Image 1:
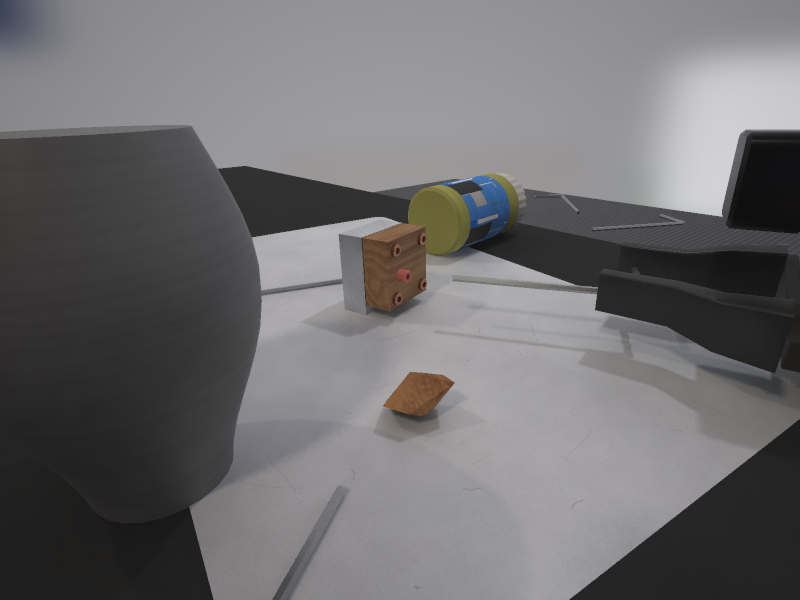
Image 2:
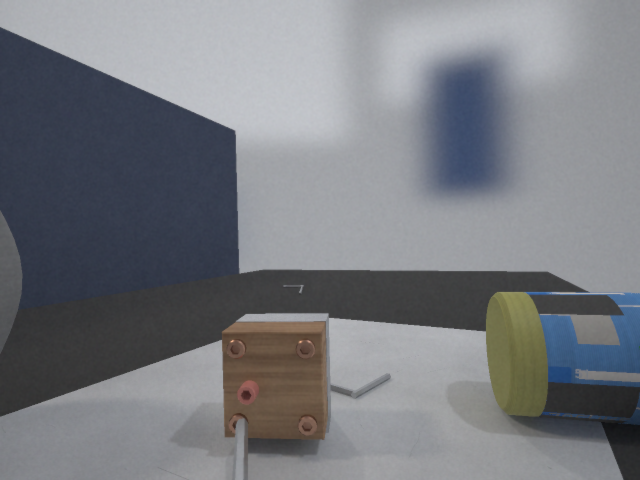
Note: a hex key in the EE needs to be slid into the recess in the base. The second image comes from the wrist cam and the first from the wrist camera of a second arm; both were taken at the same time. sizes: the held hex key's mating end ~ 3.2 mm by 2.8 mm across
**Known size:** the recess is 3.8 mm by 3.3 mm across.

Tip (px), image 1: (452, 277)
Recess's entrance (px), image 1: (408, 276)
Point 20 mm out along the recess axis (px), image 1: (442, 283)
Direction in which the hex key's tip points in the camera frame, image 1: [-0.95, -0.10, 0.31]
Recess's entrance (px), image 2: (246, 395)
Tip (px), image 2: (242, 423)
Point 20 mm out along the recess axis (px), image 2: (225, 425)
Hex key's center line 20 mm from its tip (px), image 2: (240, 467)
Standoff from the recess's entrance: 22.7 mm
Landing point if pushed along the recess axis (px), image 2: (262, 390)
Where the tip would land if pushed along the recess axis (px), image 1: (414, 270)
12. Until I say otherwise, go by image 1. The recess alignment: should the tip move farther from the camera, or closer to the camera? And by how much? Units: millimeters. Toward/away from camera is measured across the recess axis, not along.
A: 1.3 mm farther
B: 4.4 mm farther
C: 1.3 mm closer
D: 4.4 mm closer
D
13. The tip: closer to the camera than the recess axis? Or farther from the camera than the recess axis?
Farther
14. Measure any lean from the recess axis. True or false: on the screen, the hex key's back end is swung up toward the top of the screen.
True
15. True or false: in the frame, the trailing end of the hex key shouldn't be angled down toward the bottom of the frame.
False
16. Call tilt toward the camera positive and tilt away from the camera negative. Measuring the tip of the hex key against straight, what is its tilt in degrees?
+15°
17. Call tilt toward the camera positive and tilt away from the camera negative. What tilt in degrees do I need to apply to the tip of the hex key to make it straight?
-15°
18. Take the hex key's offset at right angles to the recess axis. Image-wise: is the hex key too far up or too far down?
Too far up
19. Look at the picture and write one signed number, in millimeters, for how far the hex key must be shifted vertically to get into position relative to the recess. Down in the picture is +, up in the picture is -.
+3.9 mm
